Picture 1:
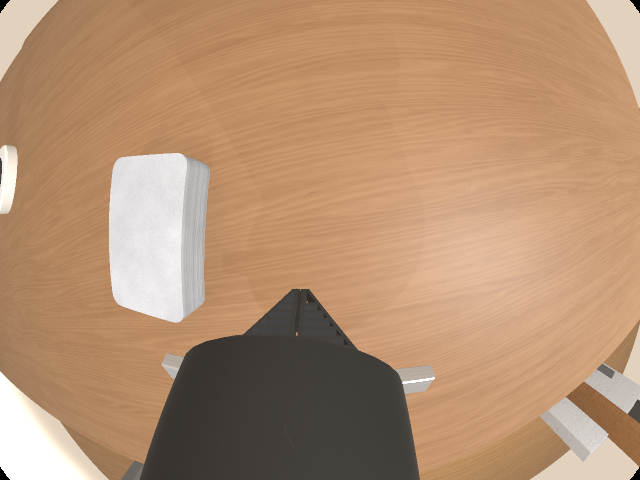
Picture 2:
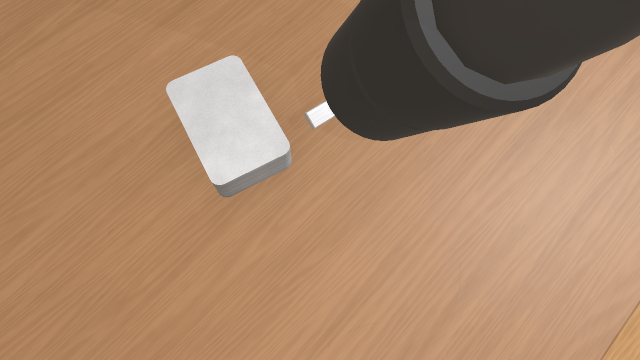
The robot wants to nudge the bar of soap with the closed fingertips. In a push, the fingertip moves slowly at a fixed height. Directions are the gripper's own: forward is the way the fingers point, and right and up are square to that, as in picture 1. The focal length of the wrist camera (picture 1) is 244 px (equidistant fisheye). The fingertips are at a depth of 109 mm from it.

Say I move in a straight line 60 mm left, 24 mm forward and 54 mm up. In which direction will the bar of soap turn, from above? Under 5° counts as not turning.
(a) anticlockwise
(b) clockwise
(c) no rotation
a

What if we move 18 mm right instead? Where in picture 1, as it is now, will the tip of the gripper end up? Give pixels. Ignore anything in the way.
[341, 294]
